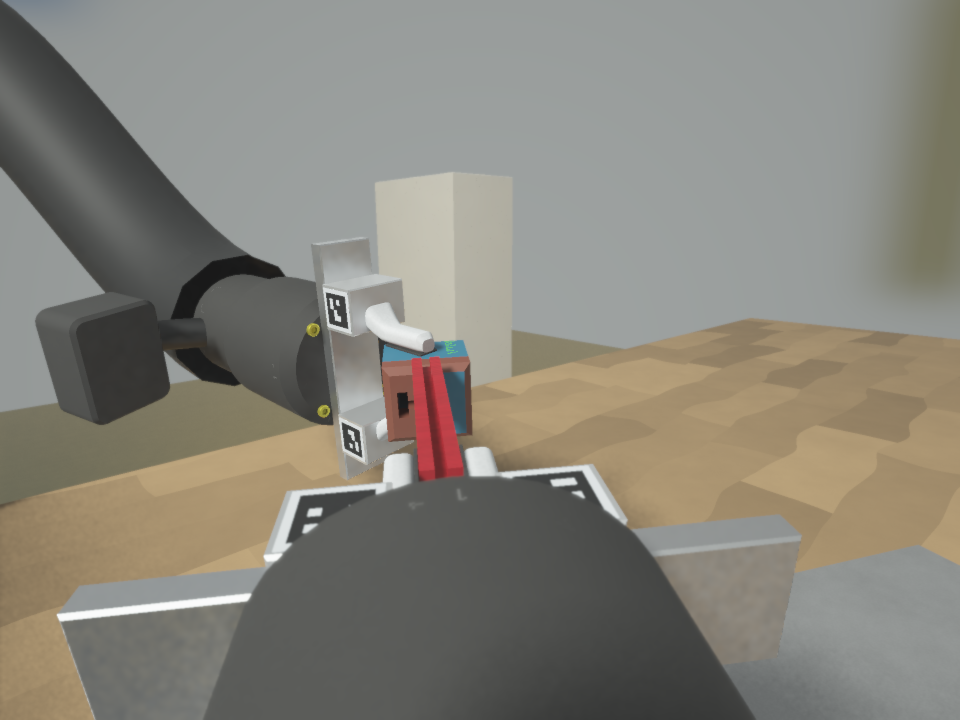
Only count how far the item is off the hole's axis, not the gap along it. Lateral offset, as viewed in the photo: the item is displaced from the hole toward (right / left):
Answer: Right
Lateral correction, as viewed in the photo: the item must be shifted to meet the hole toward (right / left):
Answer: Left
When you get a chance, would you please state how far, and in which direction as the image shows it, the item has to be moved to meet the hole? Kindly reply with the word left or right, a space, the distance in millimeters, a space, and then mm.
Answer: left 5 mm
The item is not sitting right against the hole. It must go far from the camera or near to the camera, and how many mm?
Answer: Far from the camera, by 13 mm.
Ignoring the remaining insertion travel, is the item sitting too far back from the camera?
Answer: No.
